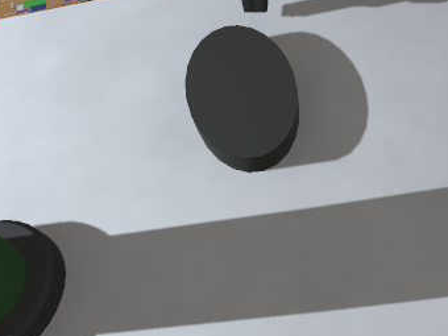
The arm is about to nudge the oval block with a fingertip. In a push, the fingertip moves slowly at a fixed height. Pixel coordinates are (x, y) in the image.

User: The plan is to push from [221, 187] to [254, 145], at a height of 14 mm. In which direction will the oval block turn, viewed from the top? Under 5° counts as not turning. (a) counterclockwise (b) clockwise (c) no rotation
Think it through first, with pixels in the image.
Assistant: In the image, it goes mostly up.
The center of mass is at [242, 93].
The push's line passes right of the center of mass.
Pushing up, right of the center of mass, turns it counterclockwise.
Answer: a
